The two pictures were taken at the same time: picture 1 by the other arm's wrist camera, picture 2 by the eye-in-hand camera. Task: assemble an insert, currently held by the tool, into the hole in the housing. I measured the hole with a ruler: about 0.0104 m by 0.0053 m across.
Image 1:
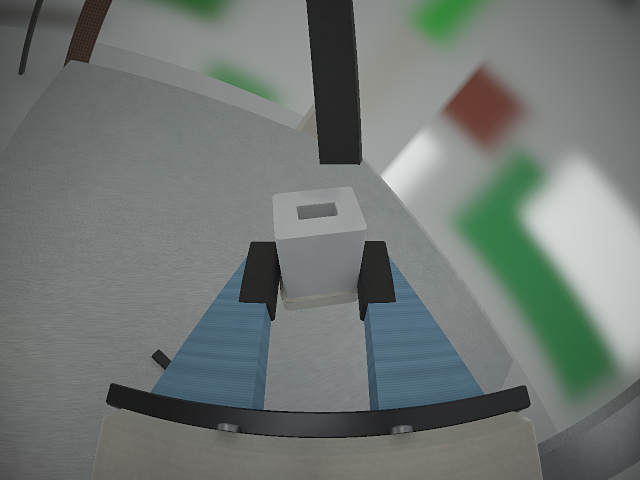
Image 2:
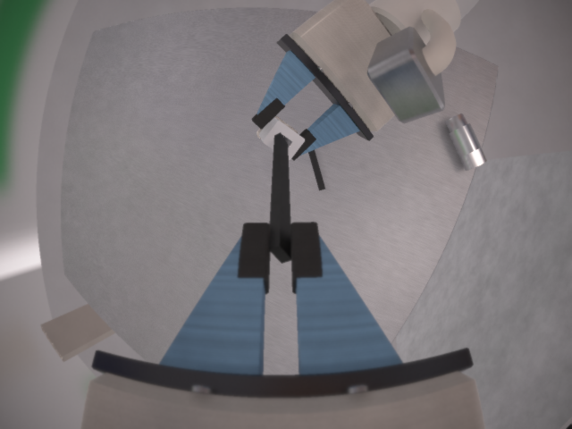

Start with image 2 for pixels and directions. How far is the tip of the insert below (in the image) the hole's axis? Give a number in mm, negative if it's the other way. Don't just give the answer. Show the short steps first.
Leading end at (281, 139), hole at (284, 140)
Gap along the axis ≈ 14.4 mm
Pushed straight in, it lands at (277, 135)
Its miss has a component of 5.5 px up in the image
Scale that way ≈ 1.47 px/mm
Offset = 5.5 / 1.47 = 3.7 mm
Final answer: -3.7
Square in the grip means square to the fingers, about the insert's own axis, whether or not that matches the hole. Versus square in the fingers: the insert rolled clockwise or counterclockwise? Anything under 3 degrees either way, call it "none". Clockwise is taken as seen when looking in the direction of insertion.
counterclockwise
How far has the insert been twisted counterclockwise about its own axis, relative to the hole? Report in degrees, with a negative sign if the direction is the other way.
-23
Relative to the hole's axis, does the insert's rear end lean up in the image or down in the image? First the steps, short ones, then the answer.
Leading end at (281, 139)
50 mm back along its center line: (280, 191)
If it were straight, that would be at (302, 163)
The difference has a component of 28.9 px down in the image
At about 2.16 px/mm, that's 28.9 / 2.16 = 13.4 mm
Its rear end leans asin(13.4 / 50) = 16° that way, so its leading end points up in the image
Final answer: down
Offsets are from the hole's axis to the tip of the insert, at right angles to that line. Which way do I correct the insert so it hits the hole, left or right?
right
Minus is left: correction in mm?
4.6 mm
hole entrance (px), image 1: (316, 210)
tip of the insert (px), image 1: (341, 162)
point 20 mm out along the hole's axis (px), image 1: (315, 142)
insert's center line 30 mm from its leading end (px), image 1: (332, 34)
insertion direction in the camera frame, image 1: [0.01, 0.68, 0.73]
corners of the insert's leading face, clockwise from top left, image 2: (274, 135), (280, 132), (288, 144), (281, 147)
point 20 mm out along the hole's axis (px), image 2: (290, 147)
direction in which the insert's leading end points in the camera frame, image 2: [-0.01, -0.69, 0.72]
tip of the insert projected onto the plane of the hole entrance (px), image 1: (339, 208)
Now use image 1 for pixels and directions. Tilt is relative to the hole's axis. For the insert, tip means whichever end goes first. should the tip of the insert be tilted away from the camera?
yes
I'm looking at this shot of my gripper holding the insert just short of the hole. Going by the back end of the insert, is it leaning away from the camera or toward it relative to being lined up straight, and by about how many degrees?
Away from the camera, 18°
